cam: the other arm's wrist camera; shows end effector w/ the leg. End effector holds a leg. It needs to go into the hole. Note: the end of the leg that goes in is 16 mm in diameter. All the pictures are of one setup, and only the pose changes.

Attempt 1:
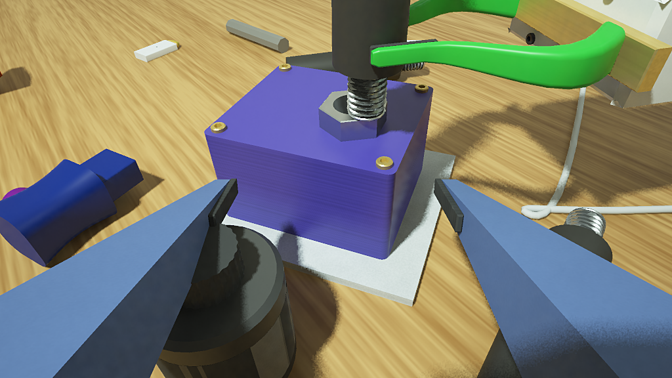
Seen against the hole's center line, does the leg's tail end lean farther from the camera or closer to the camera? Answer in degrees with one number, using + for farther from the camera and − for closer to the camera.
-2.4
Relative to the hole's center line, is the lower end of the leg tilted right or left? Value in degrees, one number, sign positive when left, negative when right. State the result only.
0.7
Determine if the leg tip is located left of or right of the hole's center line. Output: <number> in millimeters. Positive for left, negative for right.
-5
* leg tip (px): (366, 111)
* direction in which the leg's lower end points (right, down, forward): [0.02, 0.73, 0.69]

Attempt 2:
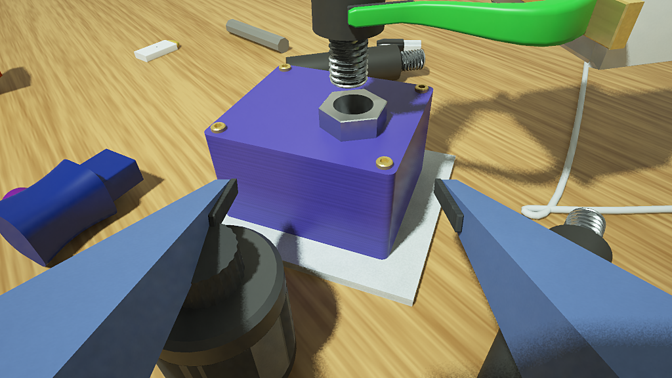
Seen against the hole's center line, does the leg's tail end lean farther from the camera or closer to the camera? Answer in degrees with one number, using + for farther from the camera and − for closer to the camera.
0.0
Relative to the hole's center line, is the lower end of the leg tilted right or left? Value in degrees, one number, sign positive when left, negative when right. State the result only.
0.0
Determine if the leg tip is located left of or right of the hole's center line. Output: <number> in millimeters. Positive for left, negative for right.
2
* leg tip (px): (348, 80)
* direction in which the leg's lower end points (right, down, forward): [0.02, 0.76, 0.65]

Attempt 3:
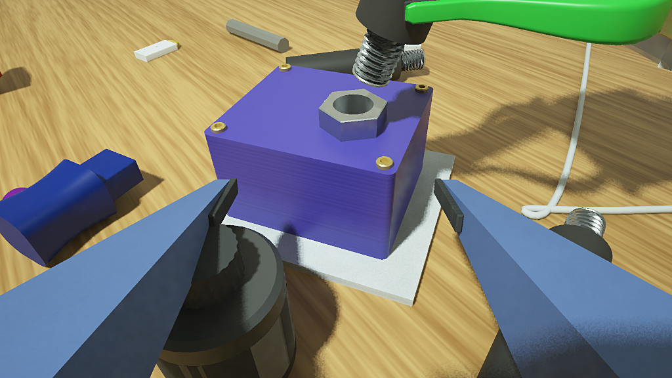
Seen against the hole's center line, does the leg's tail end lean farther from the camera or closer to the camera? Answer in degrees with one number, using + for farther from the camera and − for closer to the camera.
-2.6
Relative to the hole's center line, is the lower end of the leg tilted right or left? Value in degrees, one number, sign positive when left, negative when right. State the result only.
18.5
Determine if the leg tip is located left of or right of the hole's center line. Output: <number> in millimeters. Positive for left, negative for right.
-7
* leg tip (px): (370, 76)
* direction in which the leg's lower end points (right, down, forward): [-0.29, 0.68, 0.67]

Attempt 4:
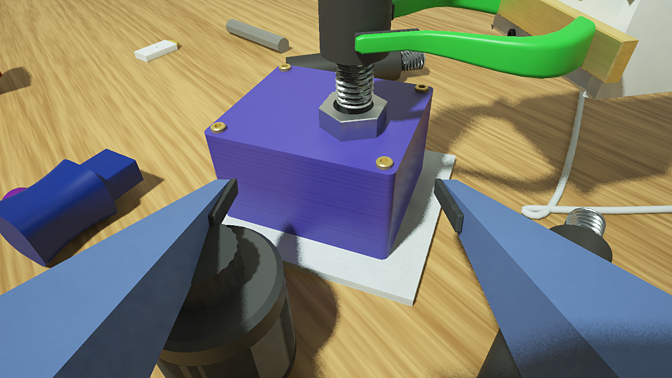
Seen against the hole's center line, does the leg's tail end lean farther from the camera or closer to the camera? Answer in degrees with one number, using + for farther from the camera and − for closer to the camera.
0.1
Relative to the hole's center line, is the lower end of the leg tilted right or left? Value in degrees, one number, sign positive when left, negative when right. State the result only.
0.0
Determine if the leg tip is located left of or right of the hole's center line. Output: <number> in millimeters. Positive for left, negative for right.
0
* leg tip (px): (354, 100)
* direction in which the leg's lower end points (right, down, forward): [0.03, 0.76, 0.65]

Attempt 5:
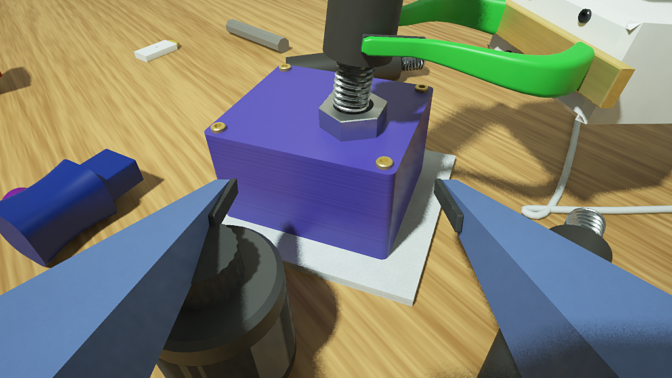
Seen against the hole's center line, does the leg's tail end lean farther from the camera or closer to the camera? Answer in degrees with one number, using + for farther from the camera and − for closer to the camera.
2.3
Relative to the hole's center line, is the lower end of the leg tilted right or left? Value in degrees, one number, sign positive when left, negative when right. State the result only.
7.8
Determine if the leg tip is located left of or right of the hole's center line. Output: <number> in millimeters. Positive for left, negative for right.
1
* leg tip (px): (350, 103)
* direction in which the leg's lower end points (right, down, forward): [-0.11, 0.77, 0.62]

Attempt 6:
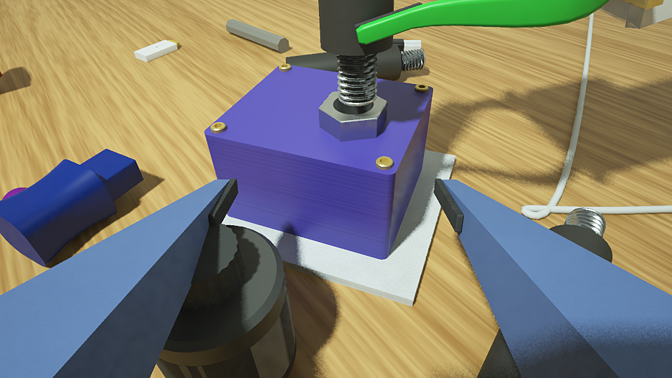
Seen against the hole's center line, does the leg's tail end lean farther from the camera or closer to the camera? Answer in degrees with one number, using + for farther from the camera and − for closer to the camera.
5.6
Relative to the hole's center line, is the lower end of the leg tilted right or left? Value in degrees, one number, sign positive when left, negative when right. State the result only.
-1.3
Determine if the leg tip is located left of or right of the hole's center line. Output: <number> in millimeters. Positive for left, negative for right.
-2
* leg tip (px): (357, 98)
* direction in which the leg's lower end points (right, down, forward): [0.04, 0.82, 0.58]
